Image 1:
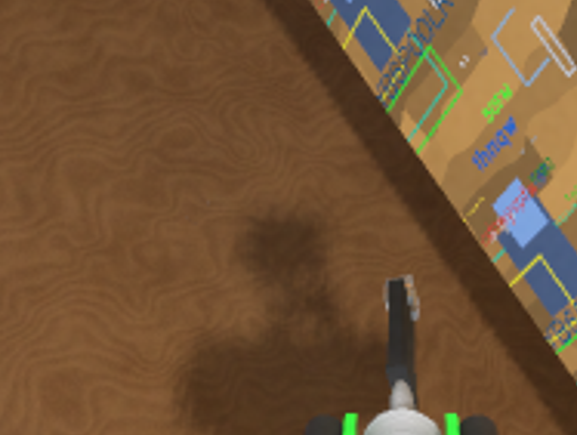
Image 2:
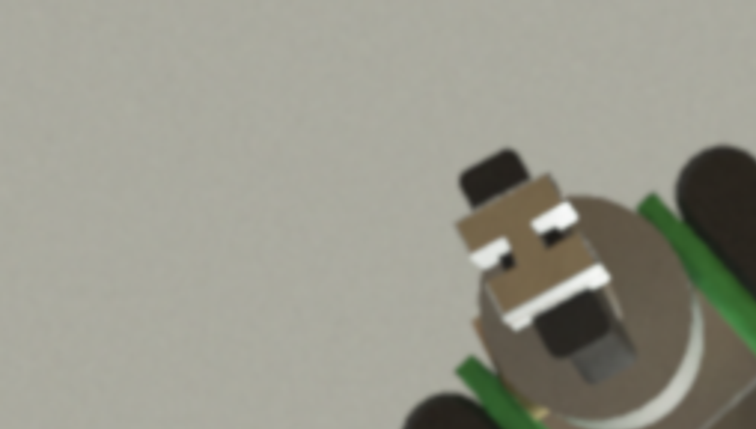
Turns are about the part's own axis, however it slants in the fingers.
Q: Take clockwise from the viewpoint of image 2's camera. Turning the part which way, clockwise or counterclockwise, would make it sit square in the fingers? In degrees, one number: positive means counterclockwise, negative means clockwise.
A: 13.6
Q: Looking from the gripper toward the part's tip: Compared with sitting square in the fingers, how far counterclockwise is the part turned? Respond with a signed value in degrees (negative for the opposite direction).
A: 13.6
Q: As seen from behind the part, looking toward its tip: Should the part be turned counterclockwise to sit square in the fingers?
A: No
